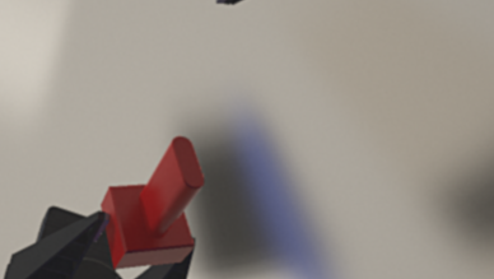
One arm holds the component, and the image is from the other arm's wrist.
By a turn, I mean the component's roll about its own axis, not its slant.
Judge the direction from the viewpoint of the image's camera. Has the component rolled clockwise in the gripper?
no
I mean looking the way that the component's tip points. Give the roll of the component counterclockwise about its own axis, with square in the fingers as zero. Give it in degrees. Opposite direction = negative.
-20
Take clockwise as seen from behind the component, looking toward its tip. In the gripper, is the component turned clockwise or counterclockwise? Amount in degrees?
20 degrees clockwise
